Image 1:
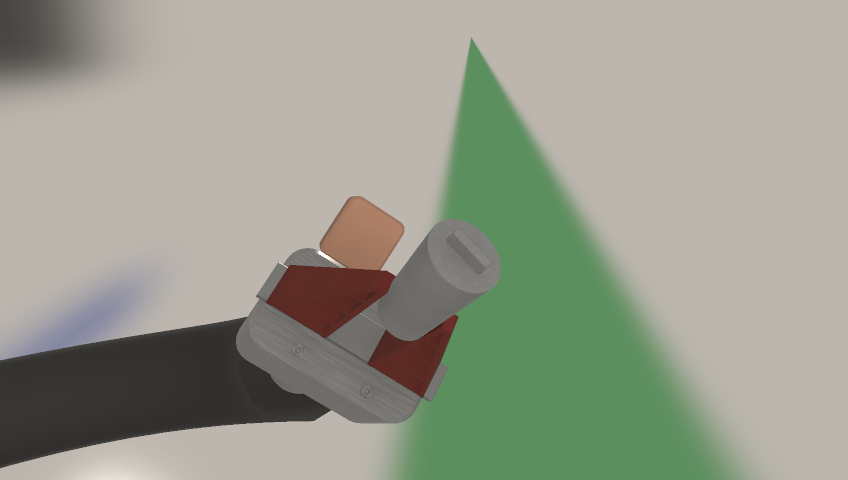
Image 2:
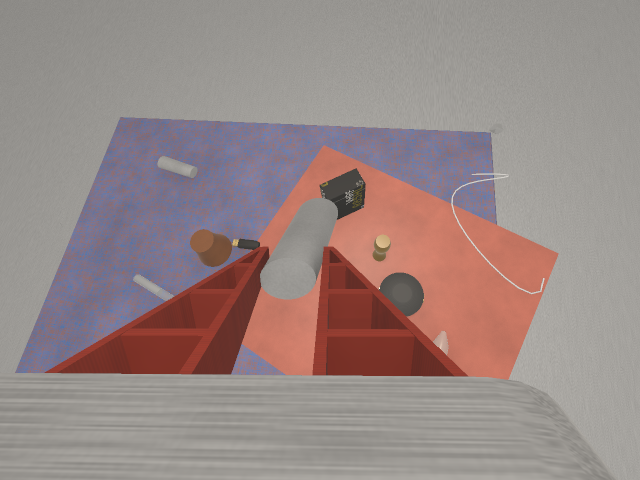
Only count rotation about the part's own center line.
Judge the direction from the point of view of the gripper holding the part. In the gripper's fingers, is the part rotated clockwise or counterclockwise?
counterclockwise
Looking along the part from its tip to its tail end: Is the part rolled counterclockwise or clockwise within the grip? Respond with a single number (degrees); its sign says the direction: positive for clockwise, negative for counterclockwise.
17.9
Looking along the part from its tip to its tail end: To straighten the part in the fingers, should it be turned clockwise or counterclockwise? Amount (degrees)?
counterclockwise, 17.9 degrees
